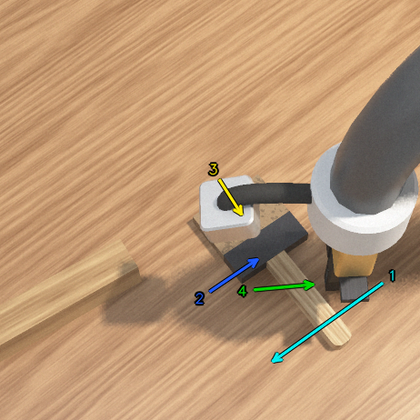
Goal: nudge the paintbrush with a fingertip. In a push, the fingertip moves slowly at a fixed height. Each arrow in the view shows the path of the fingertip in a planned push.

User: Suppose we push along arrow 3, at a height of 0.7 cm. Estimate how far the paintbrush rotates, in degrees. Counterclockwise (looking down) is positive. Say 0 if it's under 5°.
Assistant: 0
